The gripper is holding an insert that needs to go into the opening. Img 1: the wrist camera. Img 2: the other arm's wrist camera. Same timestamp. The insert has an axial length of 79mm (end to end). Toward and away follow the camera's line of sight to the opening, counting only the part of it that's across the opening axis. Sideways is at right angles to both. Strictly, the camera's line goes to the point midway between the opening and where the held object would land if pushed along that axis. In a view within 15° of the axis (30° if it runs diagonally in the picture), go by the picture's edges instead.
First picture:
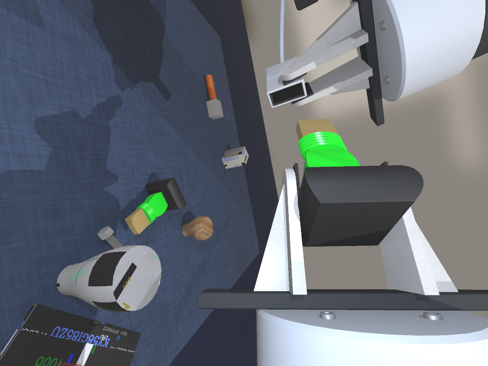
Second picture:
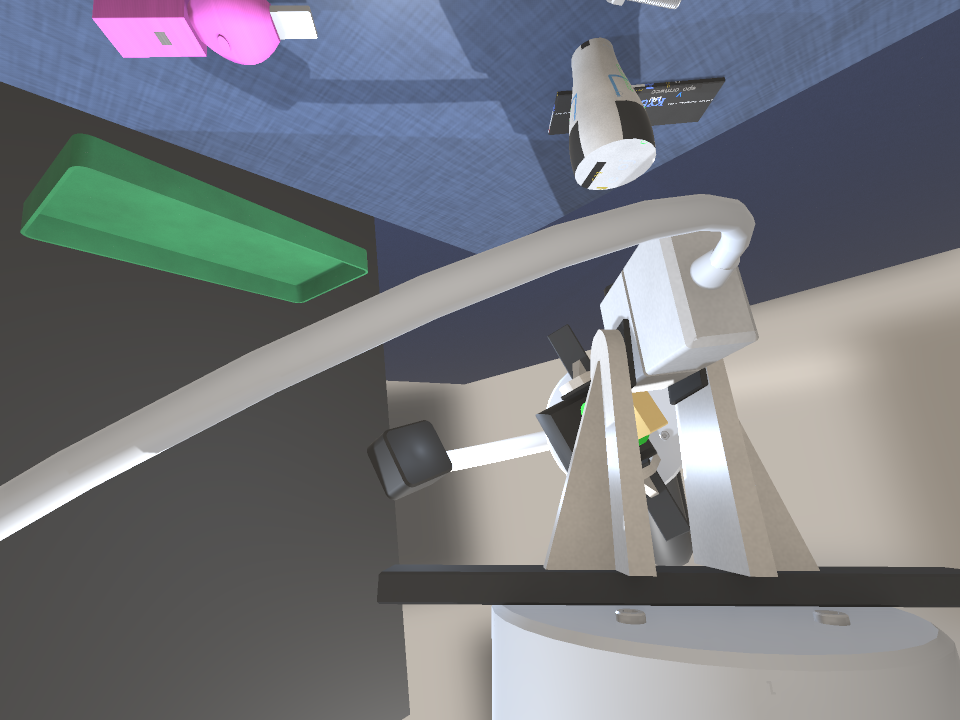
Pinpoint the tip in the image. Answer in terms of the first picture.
[312, 124]
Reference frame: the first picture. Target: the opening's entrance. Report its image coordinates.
[286, 94]
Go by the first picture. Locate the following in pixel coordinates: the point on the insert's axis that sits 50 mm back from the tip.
[333, 177]
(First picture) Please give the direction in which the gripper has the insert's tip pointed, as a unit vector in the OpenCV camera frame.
[-0.01, -0.72, 0.69]
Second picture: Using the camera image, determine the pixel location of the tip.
[642, 401]
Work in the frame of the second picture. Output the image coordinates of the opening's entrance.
[631, 345]
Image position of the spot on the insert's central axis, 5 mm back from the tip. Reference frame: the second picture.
[637, 404]
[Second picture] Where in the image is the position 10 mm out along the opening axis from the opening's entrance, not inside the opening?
[621, 354]
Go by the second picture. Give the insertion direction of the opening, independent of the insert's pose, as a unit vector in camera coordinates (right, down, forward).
[-0.01, -0.27, -0.96]
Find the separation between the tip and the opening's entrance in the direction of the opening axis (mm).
29.1 mm
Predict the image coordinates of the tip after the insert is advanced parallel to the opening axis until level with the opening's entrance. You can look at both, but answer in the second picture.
[678, 382]
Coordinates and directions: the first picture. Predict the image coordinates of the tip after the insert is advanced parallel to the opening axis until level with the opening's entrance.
[306, 102]
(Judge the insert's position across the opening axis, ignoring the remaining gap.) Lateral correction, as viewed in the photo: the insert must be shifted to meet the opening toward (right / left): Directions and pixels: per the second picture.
Left
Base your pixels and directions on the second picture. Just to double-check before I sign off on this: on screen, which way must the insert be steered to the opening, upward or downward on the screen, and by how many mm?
Upward, 10.9 mm
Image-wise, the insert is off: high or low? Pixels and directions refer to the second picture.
Low
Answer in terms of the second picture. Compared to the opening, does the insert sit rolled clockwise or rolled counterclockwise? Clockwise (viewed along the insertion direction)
Clockwise
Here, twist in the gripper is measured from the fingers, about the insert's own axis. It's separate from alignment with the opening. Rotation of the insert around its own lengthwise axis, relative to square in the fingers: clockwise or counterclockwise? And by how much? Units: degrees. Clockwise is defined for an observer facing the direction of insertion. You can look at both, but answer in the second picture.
Clockwise, 1°
